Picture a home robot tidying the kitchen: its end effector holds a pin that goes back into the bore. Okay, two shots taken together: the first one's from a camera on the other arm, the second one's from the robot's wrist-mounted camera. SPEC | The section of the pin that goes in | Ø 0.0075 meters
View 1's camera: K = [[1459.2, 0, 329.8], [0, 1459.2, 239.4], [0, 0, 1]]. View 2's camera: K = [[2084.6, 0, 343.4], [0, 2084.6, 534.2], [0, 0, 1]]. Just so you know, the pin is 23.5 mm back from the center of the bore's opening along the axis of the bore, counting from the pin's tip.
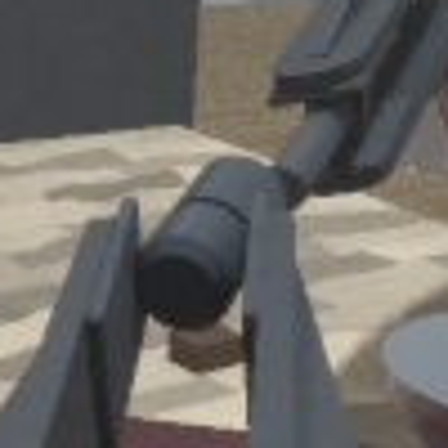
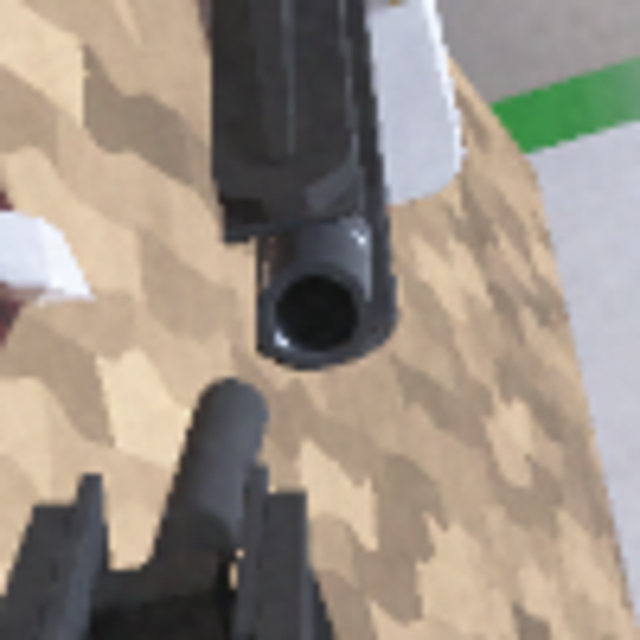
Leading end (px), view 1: (283, 189)
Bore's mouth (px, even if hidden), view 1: (239, 199)
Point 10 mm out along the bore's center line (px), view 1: (258, 172)
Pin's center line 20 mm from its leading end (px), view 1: (309, 149)
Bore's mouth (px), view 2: (314, 316)
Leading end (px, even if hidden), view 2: (232, 410)
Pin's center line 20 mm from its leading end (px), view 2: (209, 496)
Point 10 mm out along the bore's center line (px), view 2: (312, 346)
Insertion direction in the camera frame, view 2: [0.01, -0.42, 0.91]
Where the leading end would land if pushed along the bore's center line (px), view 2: (244, 332)
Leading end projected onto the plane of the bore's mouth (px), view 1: (243, 253)

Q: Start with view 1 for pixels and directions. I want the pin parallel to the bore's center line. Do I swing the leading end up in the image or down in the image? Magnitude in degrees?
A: 3° down

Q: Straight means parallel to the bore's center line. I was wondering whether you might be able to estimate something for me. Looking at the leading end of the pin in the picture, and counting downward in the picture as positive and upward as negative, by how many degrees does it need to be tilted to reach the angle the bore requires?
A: +3°

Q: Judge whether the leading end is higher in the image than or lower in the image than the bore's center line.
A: Lower

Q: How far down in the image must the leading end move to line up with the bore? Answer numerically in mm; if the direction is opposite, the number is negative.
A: -8.0

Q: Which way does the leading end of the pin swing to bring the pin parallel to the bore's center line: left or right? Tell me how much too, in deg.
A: 1° left

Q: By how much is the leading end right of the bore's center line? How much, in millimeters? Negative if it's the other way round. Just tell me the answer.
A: 0.3

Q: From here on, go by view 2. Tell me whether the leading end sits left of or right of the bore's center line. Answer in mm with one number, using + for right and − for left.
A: -7.5

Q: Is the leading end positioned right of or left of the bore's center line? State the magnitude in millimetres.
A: 7.5 mm left
